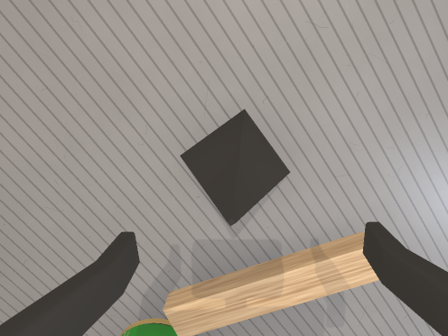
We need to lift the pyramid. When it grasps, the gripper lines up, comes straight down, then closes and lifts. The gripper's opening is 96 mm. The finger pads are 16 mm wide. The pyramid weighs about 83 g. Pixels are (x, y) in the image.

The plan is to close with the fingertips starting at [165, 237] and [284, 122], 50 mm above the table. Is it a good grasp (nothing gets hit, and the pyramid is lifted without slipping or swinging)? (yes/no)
yes
